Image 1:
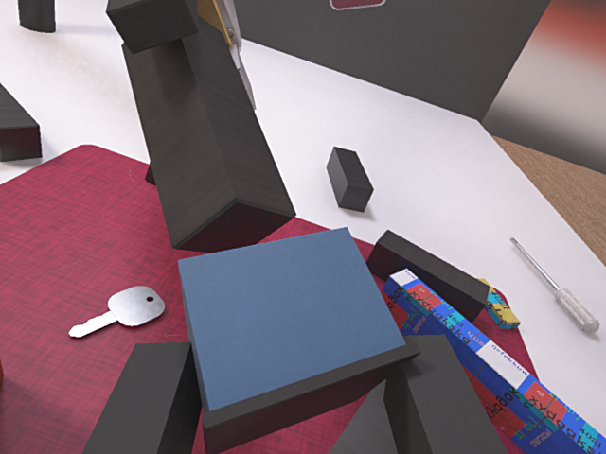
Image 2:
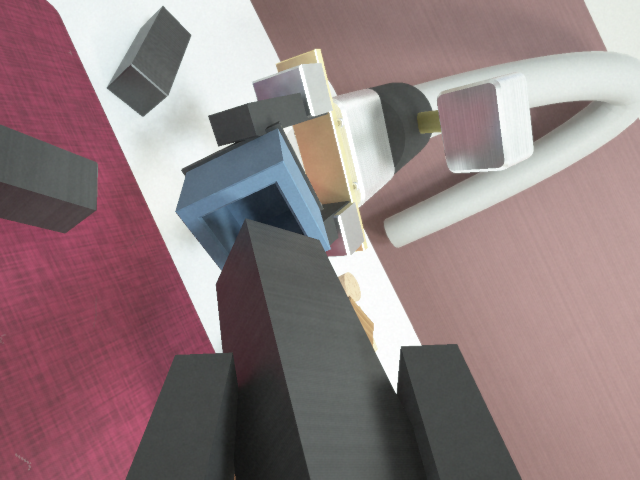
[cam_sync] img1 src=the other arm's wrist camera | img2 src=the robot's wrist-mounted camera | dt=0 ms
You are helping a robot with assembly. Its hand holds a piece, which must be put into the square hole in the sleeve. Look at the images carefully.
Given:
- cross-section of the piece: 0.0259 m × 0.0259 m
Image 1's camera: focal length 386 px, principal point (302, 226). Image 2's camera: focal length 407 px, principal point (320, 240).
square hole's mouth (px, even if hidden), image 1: (259, 282)
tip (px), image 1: (238, 232)
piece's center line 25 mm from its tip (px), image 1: (215, 163)
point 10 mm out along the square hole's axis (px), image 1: (249, 251)
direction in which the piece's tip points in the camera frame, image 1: [0.35, 0.85, -0.39]
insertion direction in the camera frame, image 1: [0.34, 0.79, -0.50]
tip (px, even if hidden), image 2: (267, 260)
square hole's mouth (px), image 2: (257, 232)
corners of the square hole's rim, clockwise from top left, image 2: (201, 218), (275, 184), (309, 244), (242, 274)
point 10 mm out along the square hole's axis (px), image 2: (258, 248)
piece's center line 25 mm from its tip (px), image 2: (282, 312)
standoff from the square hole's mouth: 15.7 mm
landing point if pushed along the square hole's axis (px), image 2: (265, 234)
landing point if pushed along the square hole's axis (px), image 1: (253, 280)

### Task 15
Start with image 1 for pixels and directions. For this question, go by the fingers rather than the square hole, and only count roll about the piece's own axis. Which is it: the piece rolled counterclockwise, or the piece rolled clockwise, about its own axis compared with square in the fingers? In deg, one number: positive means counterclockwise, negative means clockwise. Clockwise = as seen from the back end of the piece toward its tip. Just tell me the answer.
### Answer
-28.7

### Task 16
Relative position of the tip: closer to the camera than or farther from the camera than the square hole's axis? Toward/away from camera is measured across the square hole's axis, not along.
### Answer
closer

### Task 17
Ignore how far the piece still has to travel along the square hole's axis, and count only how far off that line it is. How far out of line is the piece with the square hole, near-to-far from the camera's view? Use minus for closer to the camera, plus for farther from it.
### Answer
-2.5 mm

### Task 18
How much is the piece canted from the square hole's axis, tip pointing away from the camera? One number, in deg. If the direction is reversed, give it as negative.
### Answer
+7.4

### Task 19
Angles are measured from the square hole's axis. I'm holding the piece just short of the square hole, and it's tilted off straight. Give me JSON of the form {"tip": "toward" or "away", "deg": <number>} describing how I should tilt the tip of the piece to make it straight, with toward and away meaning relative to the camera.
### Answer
{"tip": "toward", "deg": 7.4}

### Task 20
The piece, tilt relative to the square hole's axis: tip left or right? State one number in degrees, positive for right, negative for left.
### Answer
+0.4

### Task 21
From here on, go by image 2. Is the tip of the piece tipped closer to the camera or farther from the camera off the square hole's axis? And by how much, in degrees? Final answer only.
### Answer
1.2° farther
